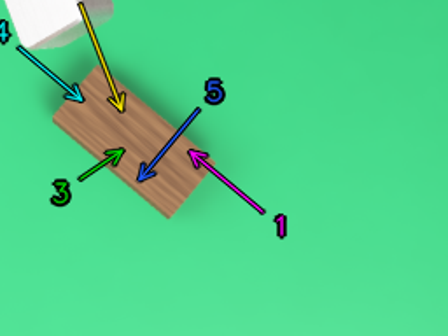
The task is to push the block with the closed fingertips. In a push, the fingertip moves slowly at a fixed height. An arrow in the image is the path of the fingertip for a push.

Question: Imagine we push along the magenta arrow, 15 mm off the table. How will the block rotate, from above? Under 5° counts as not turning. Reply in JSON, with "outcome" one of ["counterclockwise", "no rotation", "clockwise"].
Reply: {"outcome": "counterclockwise"}
